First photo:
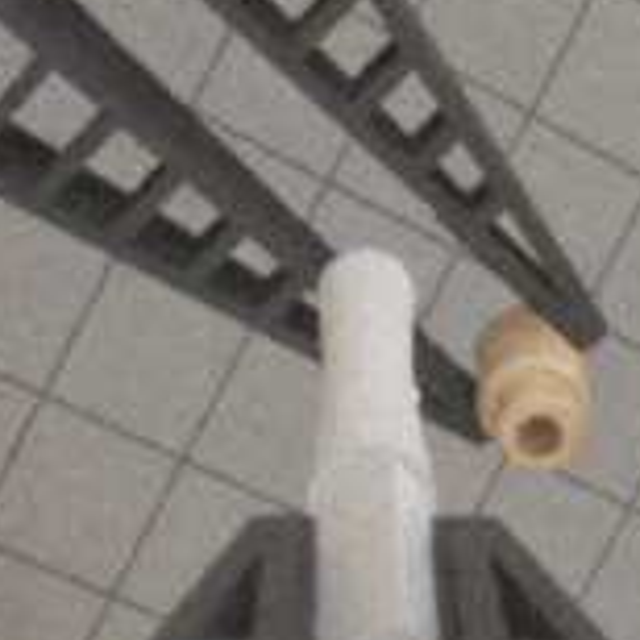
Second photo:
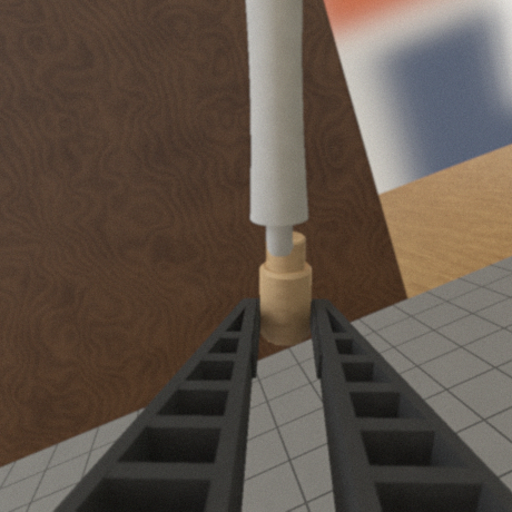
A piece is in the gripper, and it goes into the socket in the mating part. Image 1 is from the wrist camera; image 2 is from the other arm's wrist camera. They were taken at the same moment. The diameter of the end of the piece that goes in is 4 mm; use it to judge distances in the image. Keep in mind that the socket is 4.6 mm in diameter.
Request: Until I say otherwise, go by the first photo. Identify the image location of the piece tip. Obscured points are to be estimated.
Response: [364, 276]
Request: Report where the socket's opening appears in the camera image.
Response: [538, 435]
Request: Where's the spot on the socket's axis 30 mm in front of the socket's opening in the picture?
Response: [564, 579]
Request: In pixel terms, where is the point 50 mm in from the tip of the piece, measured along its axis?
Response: [371, 512]
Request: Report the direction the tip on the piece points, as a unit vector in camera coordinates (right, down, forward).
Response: [0.04, -0.33, 0.94]
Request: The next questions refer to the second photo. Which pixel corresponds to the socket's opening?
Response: [286, 236]
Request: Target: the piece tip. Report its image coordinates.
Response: [280, 253]
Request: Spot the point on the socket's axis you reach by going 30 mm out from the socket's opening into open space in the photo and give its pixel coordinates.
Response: [287, 87]
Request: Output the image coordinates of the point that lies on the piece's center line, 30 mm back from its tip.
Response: [275, 41]
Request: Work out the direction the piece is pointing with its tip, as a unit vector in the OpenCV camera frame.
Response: [0.03, 0.94, 0.33]
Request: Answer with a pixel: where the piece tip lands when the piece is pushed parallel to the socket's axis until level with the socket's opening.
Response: [280, 289]
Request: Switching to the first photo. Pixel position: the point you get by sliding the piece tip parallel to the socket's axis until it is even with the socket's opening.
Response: [366, 256]
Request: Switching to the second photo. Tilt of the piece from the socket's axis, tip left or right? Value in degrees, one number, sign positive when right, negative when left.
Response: +2
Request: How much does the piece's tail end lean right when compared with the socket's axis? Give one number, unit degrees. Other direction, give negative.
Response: -2
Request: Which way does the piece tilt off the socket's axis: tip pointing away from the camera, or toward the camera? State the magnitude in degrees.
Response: toward, 1°
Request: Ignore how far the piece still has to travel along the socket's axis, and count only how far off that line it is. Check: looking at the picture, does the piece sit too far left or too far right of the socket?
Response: Too far left
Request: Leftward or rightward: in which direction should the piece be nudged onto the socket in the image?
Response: Rightward
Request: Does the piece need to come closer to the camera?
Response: No.
